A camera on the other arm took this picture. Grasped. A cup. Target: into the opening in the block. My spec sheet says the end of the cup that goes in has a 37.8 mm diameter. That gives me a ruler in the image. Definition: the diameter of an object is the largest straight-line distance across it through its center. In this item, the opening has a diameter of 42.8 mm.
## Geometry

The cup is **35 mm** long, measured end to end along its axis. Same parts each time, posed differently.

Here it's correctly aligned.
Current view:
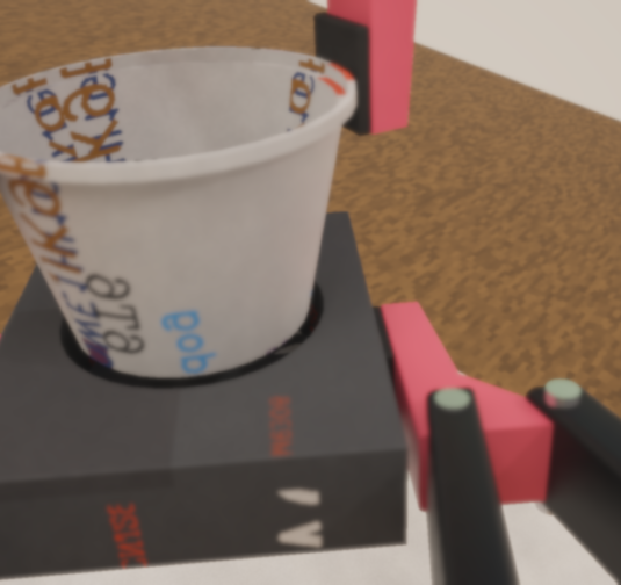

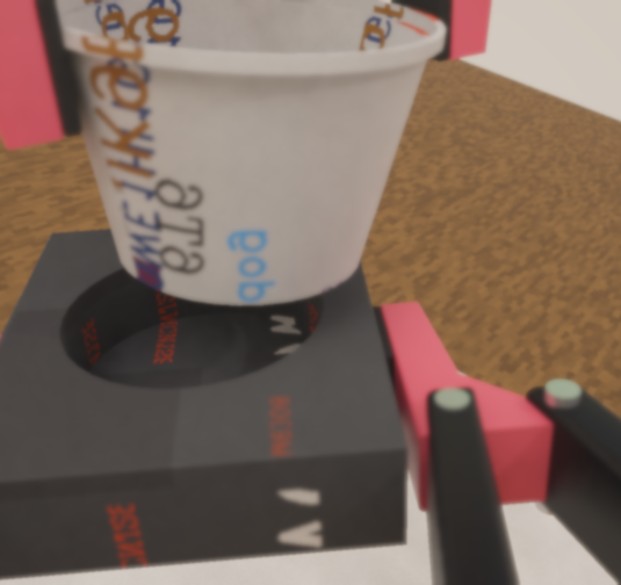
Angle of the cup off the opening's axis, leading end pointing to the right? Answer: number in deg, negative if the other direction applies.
-7

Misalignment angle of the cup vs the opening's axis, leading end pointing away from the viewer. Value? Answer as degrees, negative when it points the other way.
-1

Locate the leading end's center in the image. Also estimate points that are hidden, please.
(241, 246)

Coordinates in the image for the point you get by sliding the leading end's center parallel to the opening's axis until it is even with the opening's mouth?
(247, 302)

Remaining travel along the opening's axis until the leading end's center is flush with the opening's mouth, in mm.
10.4 mm

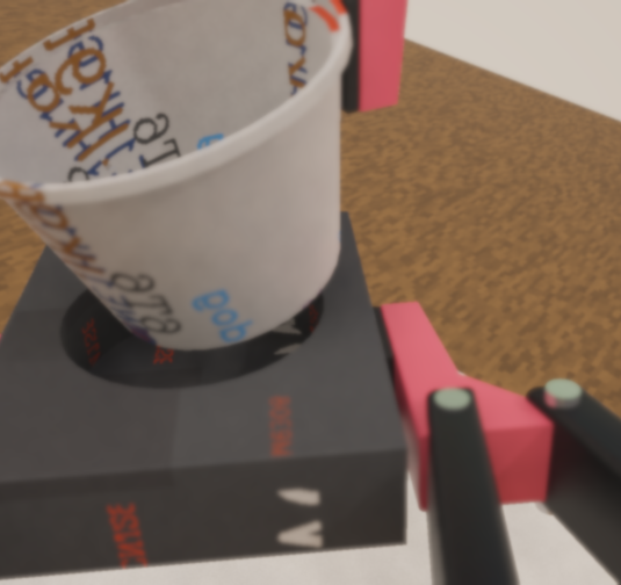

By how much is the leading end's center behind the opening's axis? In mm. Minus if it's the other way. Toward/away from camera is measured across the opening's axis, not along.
2.2

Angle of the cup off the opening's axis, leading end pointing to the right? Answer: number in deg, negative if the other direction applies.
12

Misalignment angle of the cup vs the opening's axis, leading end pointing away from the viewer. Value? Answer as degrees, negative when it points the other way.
10

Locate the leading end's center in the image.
(225, 264)

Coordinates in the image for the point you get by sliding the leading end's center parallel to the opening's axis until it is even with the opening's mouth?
(229, 297)

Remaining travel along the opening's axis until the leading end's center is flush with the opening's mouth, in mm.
6.3 mm

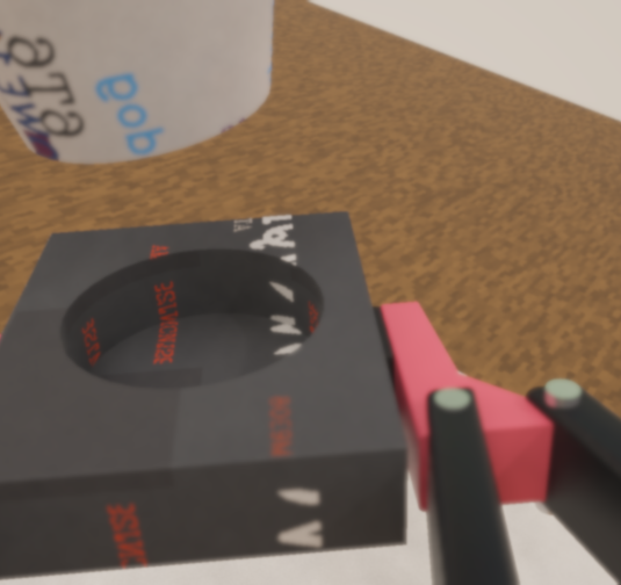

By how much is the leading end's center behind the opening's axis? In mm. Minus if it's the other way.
8.5

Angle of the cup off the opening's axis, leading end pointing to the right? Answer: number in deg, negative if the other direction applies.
6

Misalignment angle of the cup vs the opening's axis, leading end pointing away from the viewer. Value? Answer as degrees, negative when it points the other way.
4

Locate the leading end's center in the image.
(147, 104)

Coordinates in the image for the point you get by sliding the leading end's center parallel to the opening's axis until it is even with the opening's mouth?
(176, 286)

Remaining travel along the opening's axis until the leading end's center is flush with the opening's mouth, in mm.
32.0 mm

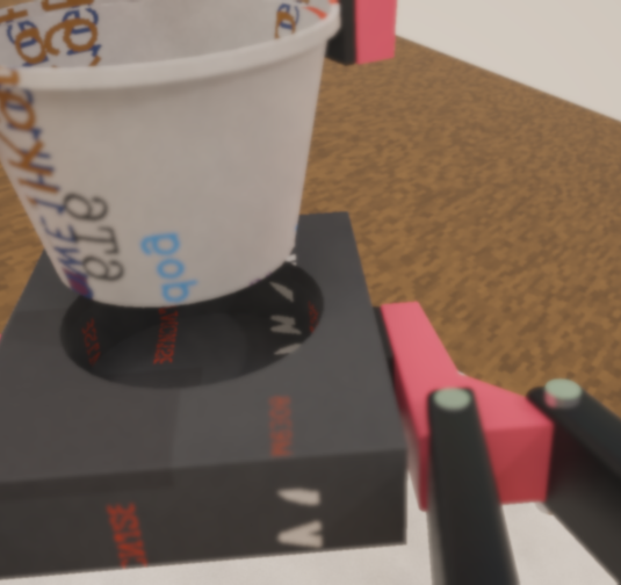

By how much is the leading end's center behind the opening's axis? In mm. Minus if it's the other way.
3.7

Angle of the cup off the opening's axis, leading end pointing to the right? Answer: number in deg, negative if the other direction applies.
0

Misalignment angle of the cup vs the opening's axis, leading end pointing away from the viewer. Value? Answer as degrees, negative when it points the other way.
0

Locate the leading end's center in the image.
(177, 245)

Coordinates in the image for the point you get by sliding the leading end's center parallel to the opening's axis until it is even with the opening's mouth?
(185, 298)

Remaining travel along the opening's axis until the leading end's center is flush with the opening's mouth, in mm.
10.1 mm

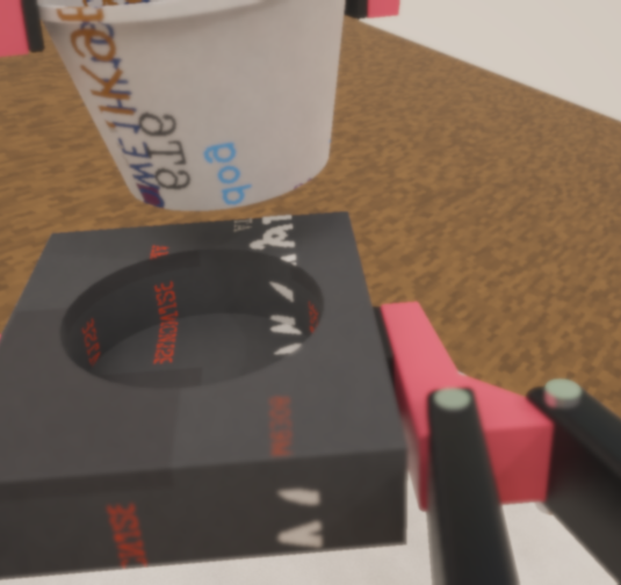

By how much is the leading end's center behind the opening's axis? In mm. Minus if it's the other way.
28.8

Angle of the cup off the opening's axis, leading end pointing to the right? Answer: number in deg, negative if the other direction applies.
4

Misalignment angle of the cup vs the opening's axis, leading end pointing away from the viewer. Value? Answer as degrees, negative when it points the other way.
1

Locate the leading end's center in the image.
(228, 164)

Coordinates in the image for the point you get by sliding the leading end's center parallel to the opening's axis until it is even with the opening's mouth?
(235, 228)

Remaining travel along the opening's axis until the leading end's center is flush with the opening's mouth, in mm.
13.2 mm

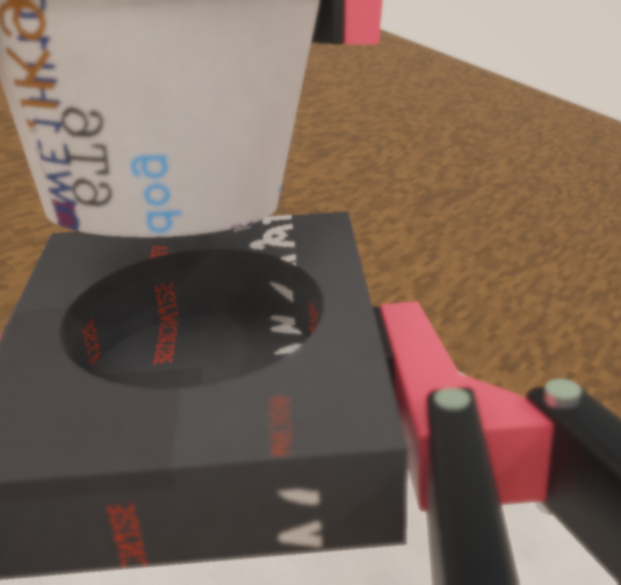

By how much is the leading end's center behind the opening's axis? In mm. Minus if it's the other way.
11.8

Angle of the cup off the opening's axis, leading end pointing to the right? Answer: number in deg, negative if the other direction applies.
-5

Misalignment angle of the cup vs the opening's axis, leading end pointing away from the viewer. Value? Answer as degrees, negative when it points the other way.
-10

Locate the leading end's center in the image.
(164, 205)

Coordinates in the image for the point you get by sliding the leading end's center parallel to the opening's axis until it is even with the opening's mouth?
(175, 277)

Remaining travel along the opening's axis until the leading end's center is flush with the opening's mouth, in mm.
13.7 mm

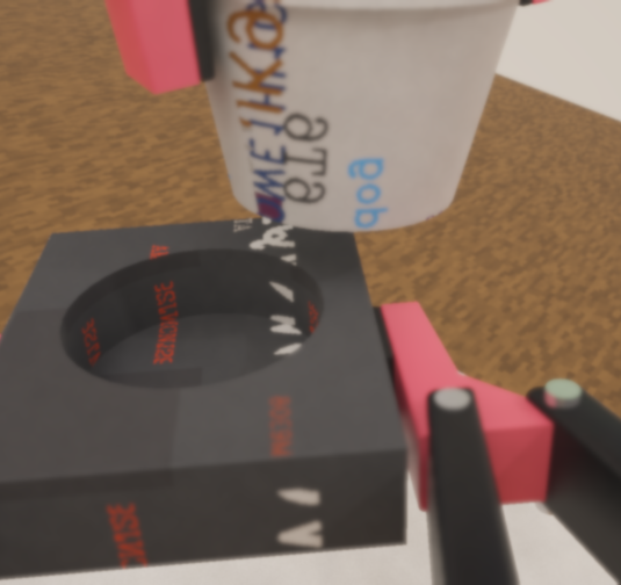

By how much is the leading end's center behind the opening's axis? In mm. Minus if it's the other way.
14.2

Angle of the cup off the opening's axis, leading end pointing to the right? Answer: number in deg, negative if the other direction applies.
-4

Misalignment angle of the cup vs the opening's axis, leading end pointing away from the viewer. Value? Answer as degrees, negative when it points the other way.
-2

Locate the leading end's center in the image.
(342, 187)

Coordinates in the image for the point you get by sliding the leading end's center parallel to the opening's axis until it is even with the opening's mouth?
(344, 255)

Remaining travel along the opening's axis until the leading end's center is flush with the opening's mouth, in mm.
13.3 mm
